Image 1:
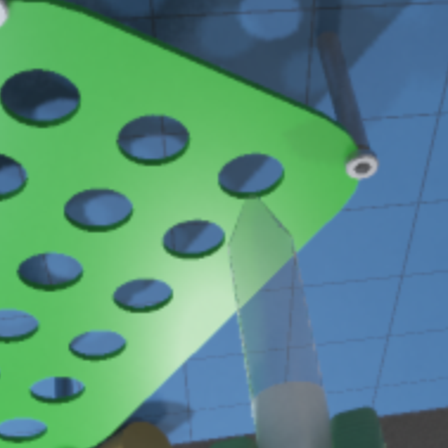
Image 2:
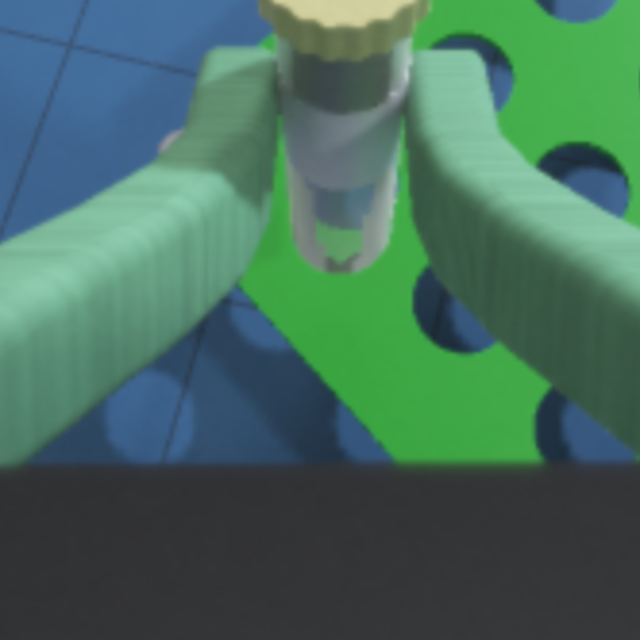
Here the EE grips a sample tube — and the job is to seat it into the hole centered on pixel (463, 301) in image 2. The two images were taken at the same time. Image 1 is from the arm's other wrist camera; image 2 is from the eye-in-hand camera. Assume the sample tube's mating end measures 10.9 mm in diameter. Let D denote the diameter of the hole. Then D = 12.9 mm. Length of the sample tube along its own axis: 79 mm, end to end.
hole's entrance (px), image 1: (153, 141)
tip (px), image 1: (252, 200)
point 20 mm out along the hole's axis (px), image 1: (164, 227)
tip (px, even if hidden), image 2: (340, 249)
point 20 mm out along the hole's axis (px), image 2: (475, 256)
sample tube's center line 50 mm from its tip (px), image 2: (342, 88)
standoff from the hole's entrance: 18 mm
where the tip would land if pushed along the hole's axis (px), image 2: (340, 289)
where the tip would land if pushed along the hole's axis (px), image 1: (238, 125)

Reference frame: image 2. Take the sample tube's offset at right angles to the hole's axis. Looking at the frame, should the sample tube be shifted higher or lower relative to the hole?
Lower

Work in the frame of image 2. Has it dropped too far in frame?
No

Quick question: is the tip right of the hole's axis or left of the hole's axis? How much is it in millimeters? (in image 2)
left, 15 mm

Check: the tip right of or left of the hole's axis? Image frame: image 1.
right
